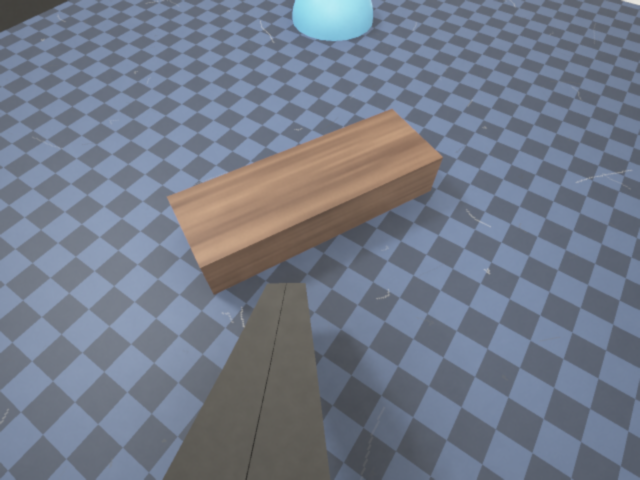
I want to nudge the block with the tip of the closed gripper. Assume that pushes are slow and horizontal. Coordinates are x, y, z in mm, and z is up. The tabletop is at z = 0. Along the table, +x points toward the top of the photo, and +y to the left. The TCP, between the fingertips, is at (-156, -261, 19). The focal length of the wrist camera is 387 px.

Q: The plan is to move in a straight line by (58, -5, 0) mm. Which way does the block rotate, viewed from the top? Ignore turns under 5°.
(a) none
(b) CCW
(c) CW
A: c

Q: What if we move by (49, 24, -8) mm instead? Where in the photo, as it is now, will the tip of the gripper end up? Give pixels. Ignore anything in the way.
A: (239, 206)

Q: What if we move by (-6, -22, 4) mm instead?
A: (348, 309)
